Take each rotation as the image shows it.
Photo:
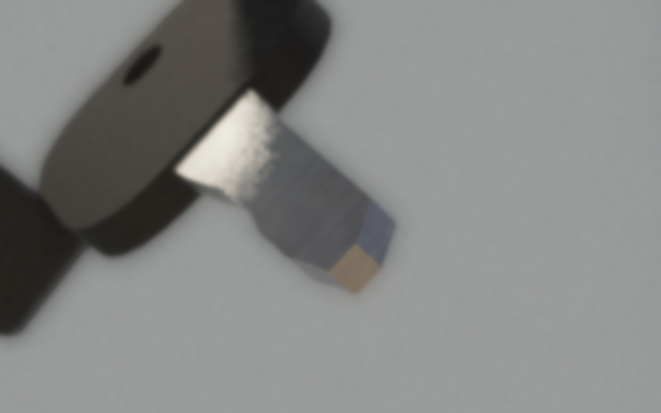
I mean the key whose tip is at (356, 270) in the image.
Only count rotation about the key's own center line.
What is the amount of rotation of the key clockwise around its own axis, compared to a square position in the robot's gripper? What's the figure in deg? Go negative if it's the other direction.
4
